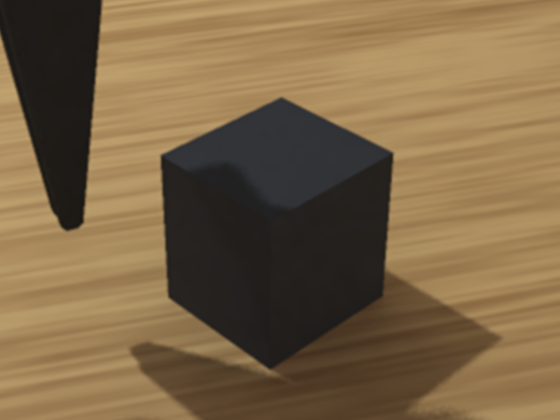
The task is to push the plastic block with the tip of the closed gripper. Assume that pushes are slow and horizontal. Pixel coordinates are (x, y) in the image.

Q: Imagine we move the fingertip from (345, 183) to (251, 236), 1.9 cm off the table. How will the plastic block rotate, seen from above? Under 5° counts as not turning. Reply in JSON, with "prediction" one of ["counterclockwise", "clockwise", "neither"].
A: {"prediction": "counterclockwise"}
